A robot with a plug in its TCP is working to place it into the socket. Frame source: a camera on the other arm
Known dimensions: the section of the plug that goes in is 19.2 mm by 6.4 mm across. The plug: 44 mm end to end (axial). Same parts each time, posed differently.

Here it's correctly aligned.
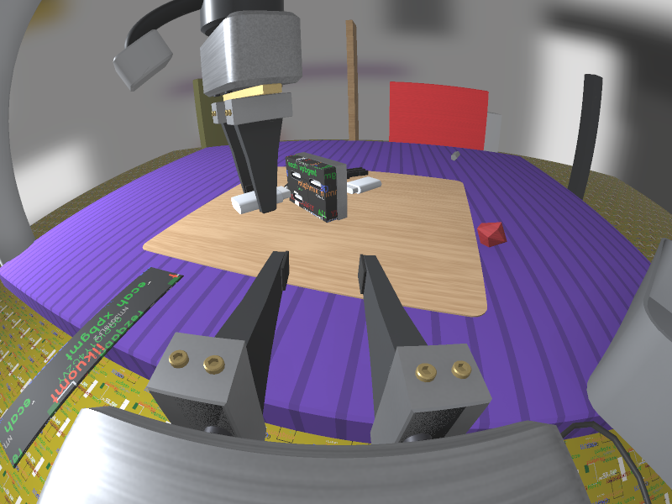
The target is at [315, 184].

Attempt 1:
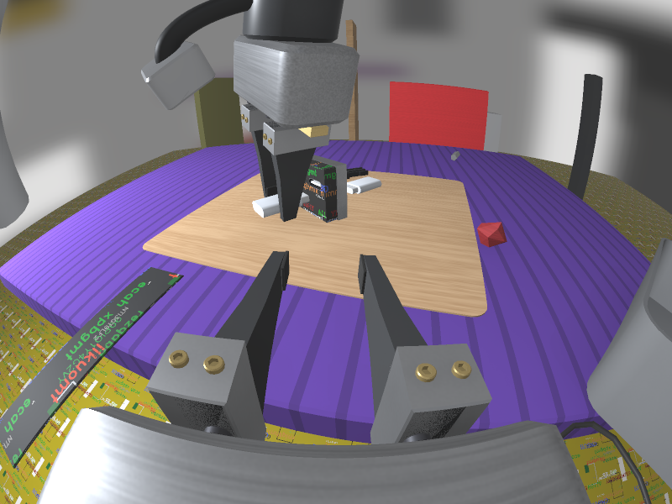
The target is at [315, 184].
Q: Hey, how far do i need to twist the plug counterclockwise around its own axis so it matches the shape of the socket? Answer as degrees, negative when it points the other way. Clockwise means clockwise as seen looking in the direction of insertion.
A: 1
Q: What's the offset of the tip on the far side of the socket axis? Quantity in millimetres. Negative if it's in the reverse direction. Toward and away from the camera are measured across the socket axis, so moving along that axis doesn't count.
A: 7.5
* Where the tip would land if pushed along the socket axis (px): [313, 193]
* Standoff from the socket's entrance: 9.6 mm

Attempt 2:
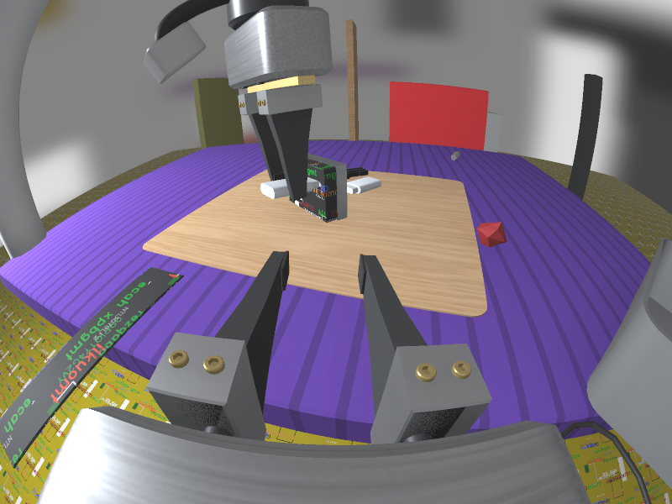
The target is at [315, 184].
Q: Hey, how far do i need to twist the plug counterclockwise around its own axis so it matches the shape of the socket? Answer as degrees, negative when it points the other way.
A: 0
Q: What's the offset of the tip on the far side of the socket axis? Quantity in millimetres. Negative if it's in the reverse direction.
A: -1.0
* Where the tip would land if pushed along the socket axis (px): [315, 181]
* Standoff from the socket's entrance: 2.1 mm

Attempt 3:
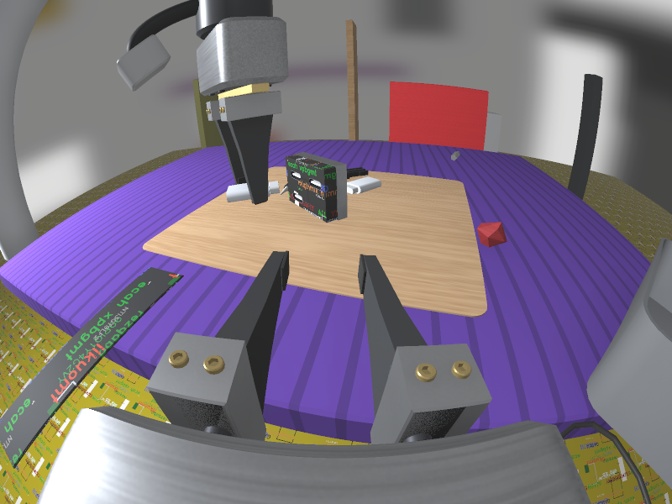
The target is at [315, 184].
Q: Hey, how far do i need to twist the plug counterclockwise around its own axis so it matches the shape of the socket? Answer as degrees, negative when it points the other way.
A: 0
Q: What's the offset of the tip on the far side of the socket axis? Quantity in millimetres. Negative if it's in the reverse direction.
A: 9.1
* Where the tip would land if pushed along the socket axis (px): [308, 179]
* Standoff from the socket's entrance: 30.1 mm

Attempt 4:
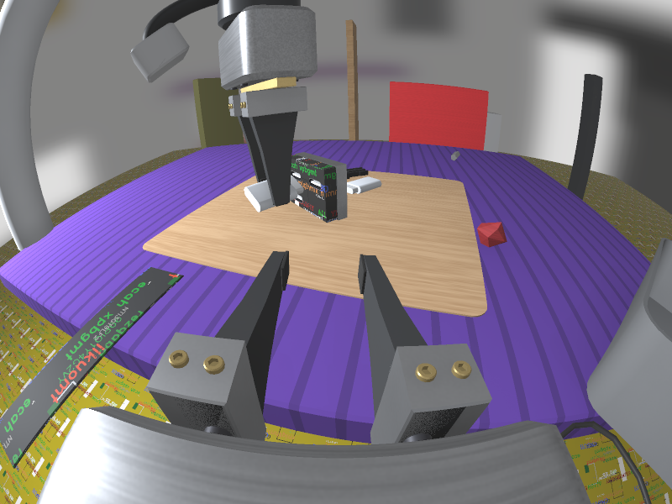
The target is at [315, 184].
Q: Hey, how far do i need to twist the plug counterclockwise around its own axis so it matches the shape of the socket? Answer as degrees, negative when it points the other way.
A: 30
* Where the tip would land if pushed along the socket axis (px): [313, 179]
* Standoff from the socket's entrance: 17.0 mm

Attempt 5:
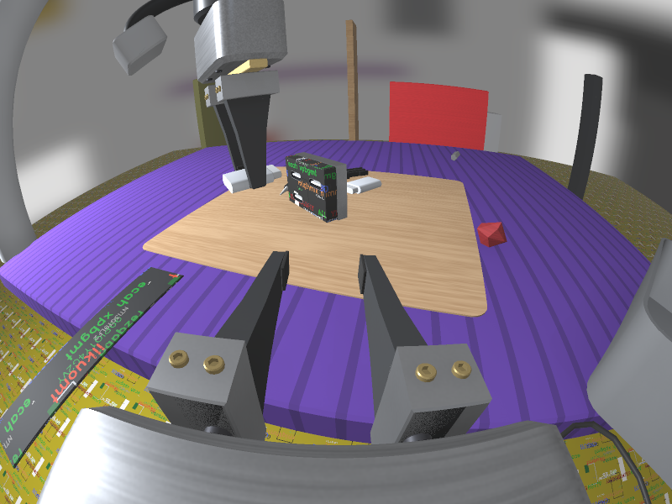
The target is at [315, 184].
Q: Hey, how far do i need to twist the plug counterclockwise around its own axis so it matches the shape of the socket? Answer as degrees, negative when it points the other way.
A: 11
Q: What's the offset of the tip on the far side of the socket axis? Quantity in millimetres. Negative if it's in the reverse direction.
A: 6.7
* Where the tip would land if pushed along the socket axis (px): [306, 164]
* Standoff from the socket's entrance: 29.9 mm

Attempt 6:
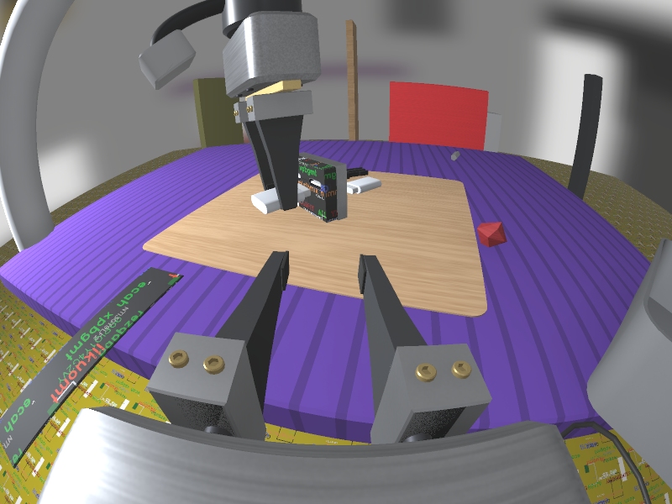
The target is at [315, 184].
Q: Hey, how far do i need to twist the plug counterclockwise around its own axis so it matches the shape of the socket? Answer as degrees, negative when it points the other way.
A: 9
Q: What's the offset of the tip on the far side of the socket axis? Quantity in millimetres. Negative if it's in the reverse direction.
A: -2.1
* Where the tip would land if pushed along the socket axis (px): [316, 186]
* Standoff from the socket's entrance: 12.7 mm

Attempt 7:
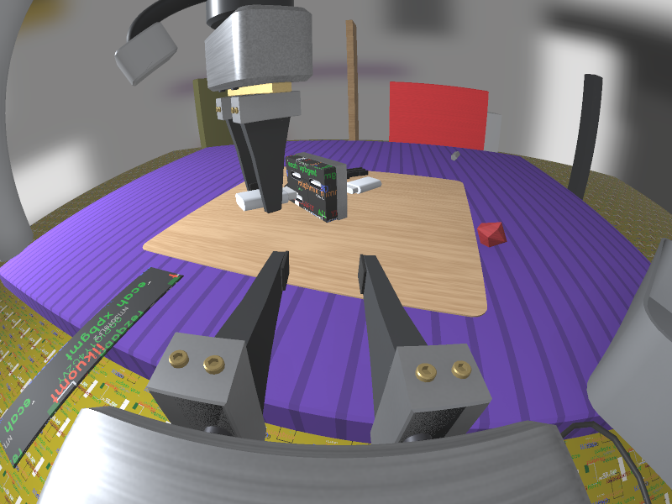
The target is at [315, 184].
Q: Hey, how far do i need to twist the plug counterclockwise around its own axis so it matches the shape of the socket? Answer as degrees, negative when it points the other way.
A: 0
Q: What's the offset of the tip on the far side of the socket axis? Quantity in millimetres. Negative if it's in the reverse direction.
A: -5.7
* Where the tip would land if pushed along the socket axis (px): [318, 185]
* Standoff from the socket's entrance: 26.2 mm
